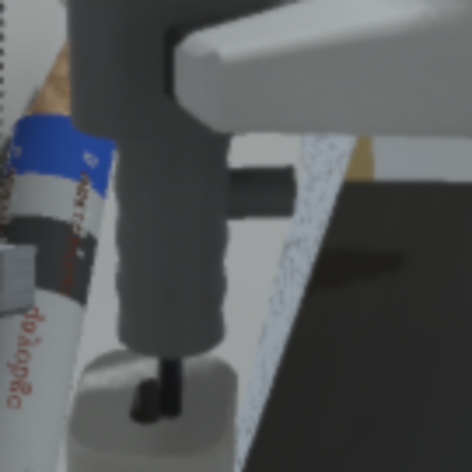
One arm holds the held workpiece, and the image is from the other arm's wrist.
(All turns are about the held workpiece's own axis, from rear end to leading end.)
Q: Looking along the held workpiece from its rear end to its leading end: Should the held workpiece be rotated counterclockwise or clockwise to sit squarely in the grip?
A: counterclockwise
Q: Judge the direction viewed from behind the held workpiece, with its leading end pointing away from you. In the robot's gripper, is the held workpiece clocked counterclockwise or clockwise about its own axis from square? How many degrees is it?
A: 20° clockwise
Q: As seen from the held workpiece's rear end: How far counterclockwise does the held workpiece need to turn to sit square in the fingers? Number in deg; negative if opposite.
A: 20
